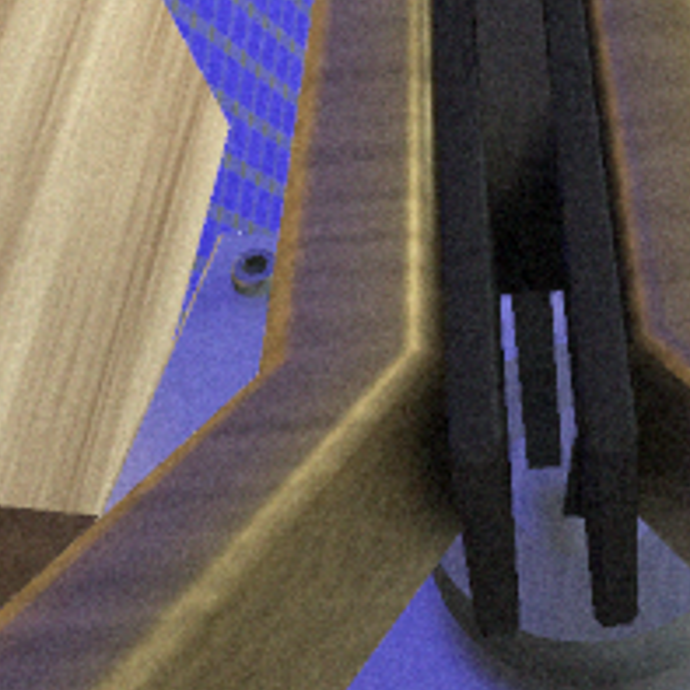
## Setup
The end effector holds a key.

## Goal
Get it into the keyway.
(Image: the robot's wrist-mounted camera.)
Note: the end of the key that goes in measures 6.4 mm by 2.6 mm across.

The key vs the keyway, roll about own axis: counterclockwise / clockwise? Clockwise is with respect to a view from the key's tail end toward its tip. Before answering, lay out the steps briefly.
Across its tip, its midline runs from [526, 456] to [561, 453]
Matched to the keyway, that would run from [526, 452] to [561, 457]
So it's rolled about 12° counterclockwise
Final answer: Counterclockwise
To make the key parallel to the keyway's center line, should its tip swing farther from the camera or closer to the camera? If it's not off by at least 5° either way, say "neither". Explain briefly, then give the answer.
Tip at [544, 455]
30 mm back along its center line: [525, 222]
If it were straight, that would be at [511, 137]
The difference has a component of 76.3 px closer to the camera
At about 11.26 px/mm, that's 76.3 / 11.26 = 6.8 mm
Its tail end leans asin(6.8 / 30) = 13° that way, so its tip points farther from the camera
Final answer: Closer
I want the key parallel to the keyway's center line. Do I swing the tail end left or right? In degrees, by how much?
Left, 1°
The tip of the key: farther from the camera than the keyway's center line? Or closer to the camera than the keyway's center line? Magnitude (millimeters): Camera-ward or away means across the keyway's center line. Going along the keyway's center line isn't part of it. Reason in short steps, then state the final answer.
Tip at [544, 455], keyway at [586, 477]
Gap along the axis ≈ 1.9 mm
Pushed straight in, it lands at [545, 472]
Its miss has a component of 7.9 px farther from the camera
Scale that way ≈ 12.09 px/mm
Offset = 7.9 / 12.09 = 0.7 mm
Final answer: Farther, 0.7 mm
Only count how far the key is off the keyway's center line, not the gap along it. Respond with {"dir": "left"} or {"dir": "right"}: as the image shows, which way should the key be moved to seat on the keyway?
{"dir": "right"}
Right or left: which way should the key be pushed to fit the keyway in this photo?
It should be pushed to the right.
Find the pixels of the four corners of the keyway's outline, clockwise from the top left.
[573, 436], [609, 439], [600, 519], [561, 516]
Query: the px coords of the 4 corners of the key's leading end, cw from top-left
[525, 443], [560, 440], [562, 466], [527, 469]
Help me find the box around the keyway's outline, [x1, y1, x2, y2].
[561, 436, 609, 519]
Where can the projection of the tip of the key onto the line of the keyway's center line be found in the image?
[584, 459]
